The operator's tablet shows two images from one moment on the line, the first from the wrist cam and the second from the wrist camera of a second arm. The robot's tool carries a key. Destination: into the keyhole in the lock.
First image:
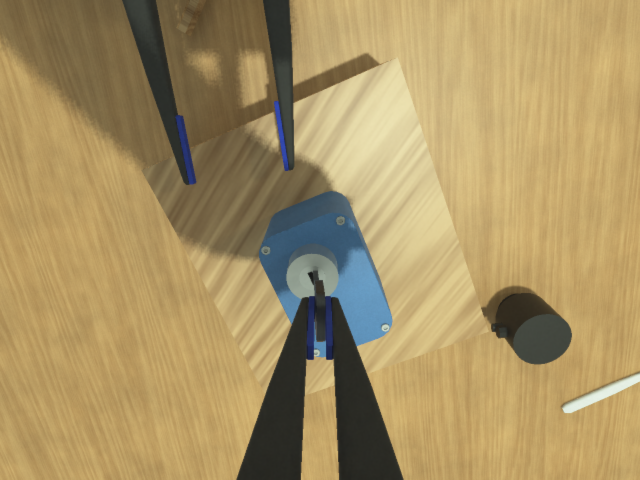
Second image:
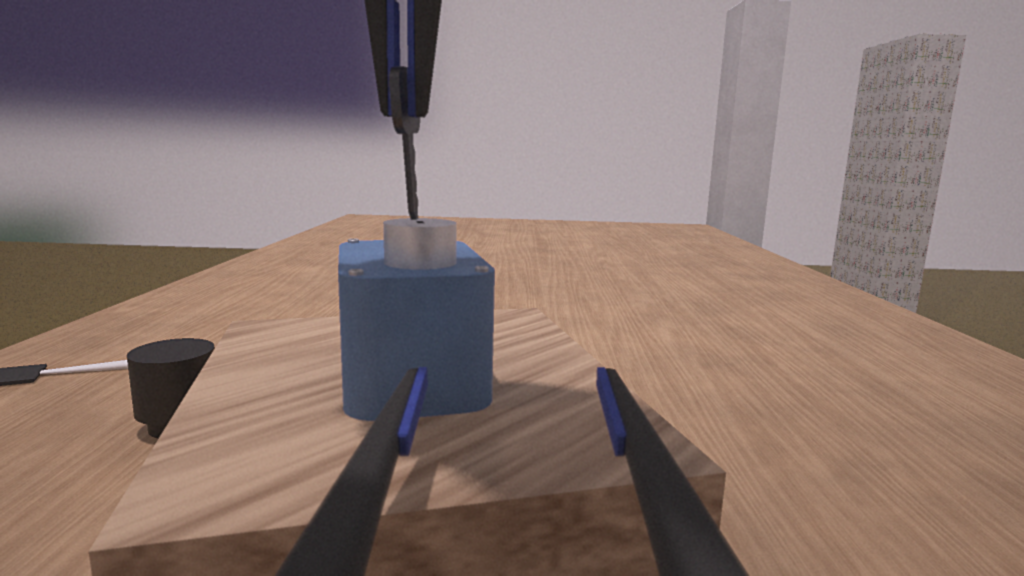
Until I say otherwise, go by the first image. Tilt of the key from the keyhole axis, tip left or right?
left

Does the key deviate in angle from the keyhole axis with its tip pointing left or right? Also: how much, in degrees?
left, 3°

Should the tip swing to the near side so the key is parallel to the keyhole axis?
yes

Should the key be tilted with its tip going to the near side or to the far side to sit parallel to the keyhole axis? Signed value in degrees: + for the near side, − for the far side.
3

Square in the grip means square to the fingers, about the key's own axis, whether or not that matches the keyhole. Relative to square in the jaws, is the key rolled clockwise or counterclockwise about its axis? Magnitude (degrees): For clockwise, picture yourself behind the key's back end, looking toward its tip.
0°

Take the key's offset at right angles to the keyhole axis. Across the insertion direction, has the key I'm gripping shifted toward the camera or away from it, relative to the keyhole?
It has shifted toward the camera.

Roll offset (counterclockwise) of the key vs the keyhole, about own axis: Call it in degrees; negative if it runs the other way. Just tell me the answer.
-23

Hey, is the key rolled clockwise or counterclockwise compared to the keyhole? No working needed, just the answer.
clockwise

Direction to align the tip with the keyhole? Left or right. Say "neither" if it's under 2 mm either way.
neither

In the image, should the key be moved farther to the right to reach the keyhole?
No
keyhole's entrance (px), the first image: [312, 278]
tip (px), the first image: [315, 274]
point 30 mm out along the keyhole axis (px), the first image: [311, 308]
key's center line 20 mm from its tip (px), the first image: [317, 291]
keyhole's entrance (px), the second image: [420, 222]
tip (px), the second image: [414, 219]
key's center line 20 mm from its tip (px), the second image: [409, 158]
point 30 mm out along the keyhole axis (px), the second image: [419, 130]
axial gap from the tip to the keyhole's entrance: 1 mm
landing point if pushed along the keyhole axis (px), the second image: [414, 222]
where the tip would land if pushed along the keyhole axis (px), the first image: [315, 273]

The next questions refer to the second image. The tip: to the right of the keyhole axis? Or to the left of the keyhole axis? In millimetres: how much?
left, 2 mm

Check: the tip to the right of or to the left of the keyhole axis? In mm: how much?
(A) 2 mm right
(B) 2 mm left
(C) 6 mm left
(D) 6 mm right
B
